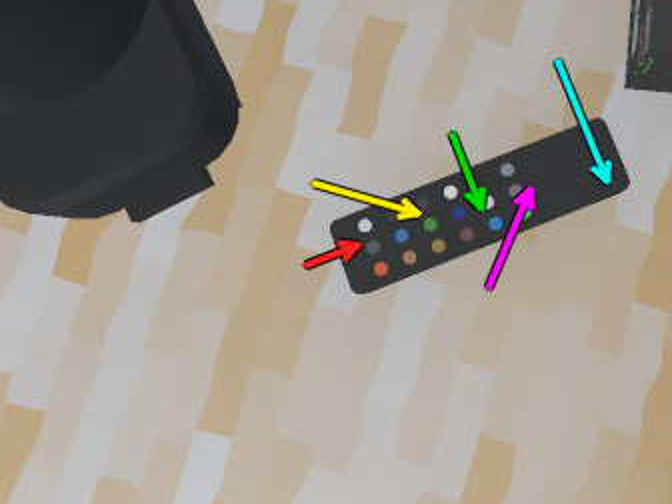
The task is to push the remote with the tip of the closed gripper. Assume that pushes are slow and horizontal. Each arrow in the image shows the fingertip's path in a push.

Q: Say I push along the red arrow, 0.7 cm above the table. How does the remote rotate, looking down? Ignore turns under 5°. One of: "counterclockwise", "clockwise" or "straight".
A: straight
